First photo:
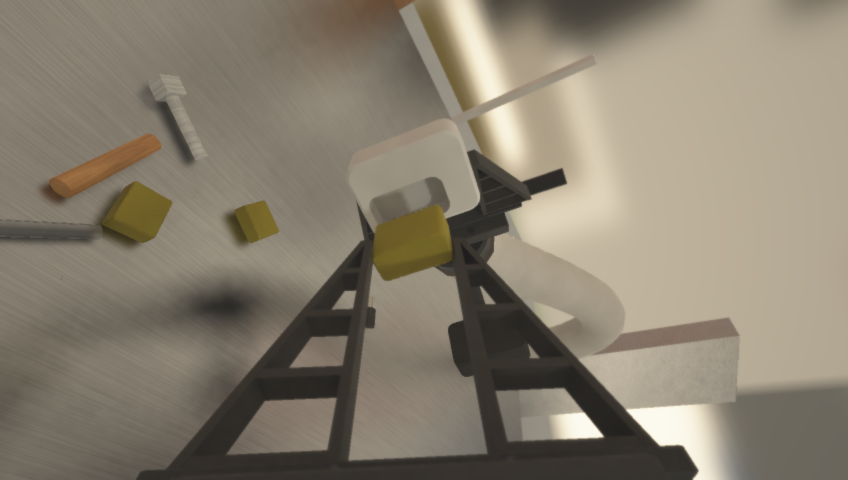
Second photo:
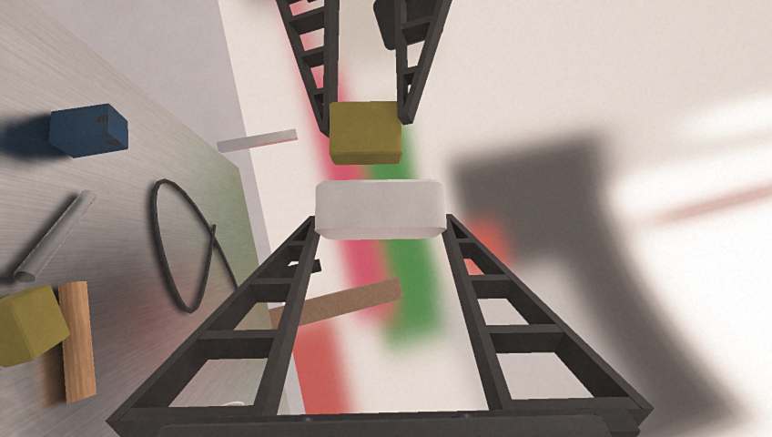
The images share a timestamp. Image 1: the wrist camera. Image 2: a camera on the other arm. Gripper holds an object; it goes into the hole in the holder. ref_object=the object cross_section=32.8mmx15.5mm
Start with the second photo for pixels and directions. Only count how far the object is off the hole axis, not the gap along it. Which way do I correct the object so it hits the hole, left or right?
right
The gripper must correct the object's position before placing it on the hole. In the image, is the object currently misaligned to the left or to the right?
To the left
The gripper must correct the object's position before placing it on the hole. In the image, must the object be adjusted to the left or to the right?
To the right
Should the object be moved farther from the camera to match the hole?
Yes
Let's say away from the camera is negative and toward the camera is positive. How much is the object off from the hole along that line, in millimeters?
+5 mm
